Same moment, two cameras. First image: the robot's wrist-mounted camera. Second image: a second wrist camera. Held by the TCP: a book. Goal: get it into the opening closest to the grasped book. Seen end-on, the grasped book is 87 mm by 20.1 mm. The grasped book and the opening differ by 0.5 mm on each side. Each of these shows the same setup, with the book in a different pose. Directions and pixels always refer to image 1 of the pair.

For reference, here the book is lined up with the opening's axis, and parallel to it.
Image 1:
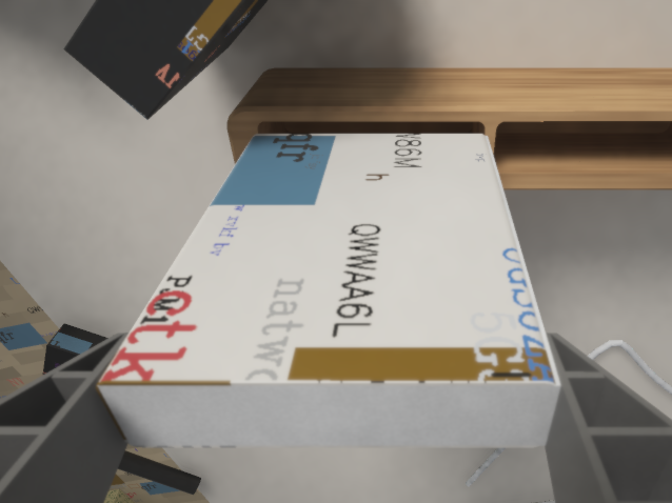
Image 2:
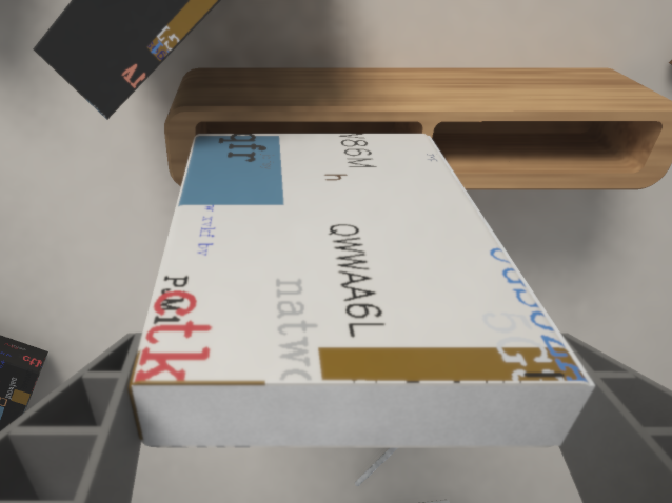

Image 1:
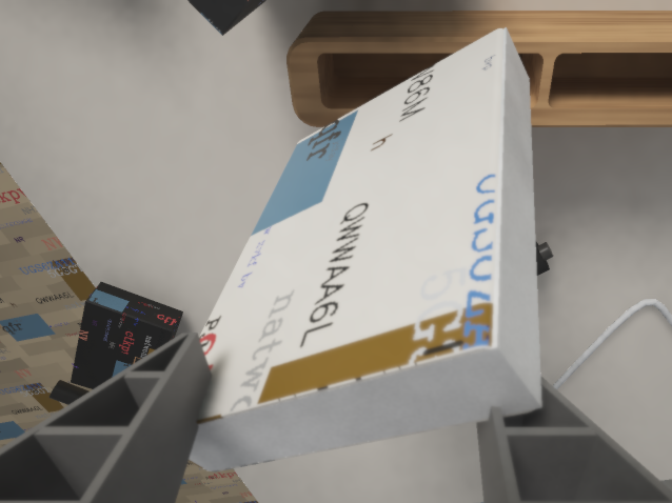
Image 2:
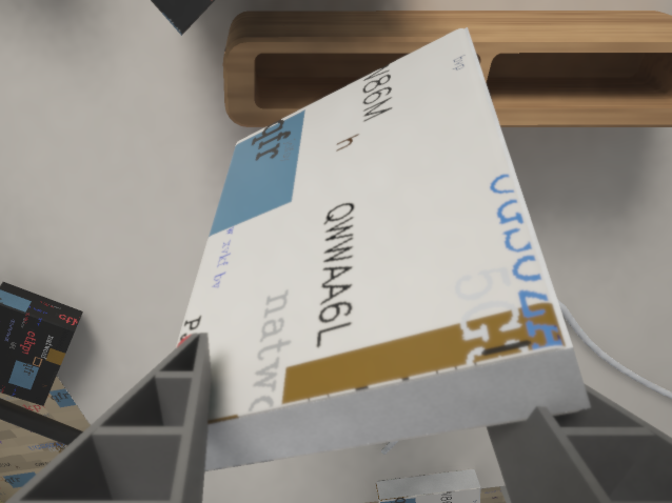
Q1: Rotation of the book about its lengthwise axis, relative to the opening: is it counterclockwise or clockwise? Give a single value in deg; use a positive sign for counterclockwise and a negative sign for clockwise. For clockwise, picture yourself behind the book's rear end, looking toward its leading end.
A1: 31.2
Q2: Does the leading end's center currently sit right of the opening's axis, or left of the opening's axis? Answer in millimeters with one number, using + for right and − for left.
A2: -10.3
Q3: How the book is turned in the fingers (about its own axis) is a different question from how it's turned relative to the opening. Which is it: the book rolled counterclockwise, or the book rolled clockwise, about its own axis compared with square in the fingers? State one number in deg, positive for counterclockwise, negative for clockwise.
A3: 31.7
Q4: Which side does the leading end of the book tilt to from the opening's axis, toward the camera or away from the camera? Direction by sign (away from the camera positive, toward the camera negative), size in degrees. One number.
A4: -9.2
